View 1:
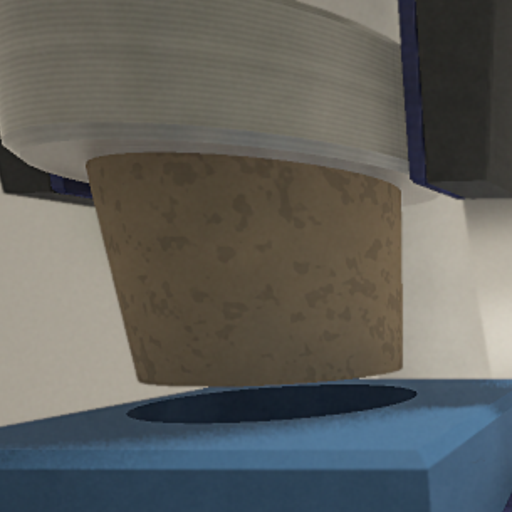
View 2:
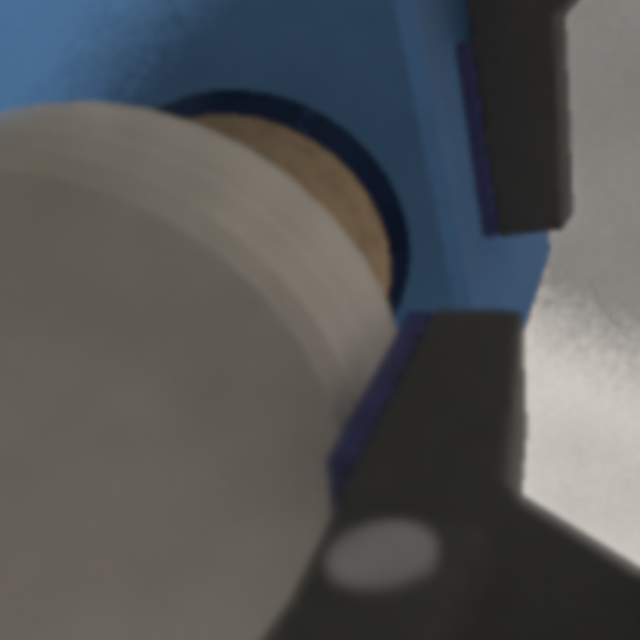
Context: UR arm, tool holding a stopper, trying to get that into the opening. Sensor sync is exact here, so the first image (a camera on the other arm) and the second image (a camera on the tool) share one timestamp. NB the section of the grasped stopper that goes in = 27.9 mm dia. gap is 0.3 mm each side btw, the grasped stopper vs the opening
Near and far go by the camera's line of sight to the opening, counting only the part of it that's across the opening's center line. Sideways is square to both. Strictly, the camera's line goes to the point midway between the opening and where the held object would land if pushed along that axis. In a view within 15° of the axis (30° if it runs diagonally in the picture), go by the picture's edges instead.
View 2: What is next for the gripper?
It's lined up and straight, so slide it straight in.
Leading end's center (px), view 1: (282, 372)
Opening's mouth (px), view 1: (286, 400)
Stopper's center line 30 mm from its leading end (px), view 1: (250, 90)
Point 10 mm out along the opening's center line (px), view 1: (276, 312)
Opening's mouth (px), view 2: (253, 242)
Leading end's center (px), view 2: (242, 257)
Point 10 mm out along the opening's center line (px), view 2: (208, 287)
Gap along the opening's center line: 3.2 mm
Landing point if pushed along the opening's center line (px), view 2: (255, 244)
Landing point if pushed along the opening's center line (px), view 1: (285, 399)
